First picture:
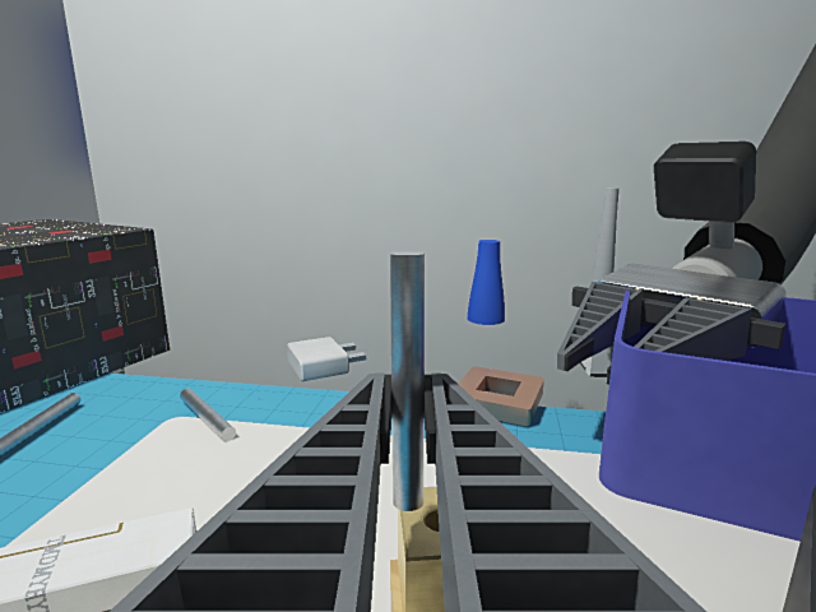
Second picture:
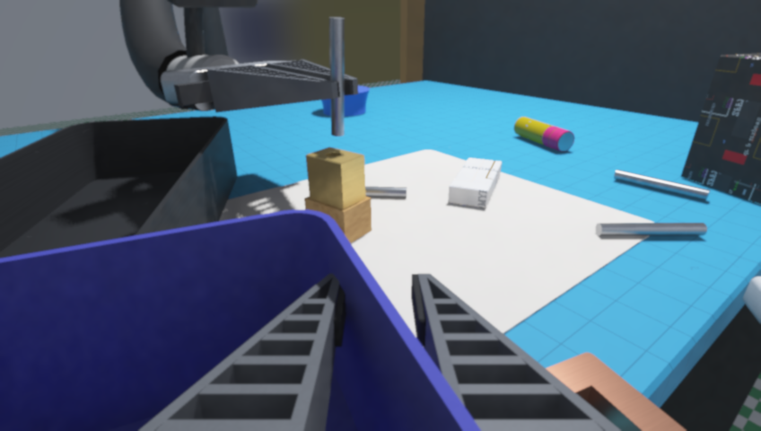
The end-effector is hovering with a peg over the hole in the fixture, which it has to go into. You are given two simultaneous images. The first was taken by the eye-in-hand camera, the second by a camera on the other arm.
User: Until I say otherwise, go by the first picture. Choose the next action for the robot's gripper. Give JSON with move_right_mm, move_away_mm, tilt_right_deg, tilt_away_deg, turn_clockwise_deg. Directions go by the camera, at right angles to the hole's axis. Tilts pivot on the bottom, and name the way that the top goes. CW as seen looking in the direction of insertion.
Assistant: {"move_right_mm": 8.5, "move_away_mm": 5.3, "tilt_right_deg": 0, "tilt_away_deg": -4, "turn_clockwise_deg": 0}
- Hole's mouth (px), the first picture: x=440, y=519
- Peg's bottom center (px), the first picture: x=408, y=501
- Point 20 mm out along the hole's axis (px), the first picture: x=442, y=454
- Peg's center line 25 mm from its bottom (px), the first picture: x=408, y=410
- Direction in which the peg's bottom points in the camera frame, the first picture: [0.00, 0.98, 0.21]
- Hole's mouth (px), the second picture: x=333, y=154
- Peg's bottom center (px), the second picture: x=337, y=134
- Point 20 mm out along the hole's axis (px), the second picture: x=331, y=120
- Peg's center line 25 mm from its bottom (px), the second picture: x=337, y=91
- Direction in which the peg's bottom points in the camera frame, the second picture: [-0.04, 0.88, 0.48]
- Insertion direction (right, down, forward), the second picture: [0.01, 0.90, 0.44]
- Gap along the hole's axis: 9 mm
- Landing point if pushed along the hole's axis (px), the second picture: x=338, y=149
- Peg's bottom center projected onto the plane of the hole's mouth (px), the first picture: x=408, y=532

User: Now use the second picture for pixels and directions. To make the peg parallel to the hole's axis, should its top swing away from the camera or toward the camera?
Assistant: Away

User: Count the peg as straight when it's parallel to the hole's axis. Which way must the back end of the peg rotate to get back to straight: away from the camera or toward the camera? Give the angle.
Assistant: Away from the camera, 3°
